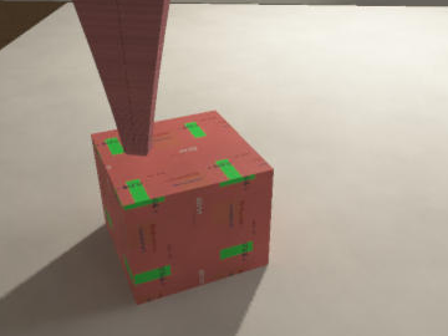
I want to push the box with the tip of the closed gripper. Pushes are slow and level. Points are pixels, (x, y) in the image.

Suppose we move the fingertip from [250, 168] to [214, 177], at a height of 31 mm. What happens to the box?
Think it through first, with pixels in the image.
In the image, it goes mostly left.
The center of mass is at [179, 199].
The push's line passes above the center of mass.
Pushing left, above the center of mass, turns it counterclockwise.
Answer: It slides, and turns counterclockwise by about 15° (seen from above).
